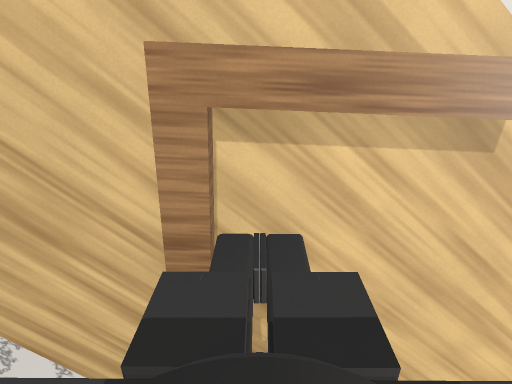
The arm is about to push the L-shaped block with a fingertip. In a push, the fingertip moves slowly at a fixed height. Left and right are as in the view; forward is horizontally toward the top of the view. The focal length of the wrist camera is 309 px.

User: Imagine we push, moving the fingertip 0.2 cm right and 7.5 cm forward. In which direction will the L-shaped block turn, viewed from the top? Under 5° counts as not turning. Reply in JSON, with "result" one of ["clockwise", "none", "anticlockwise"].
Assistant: {"result": "none"}
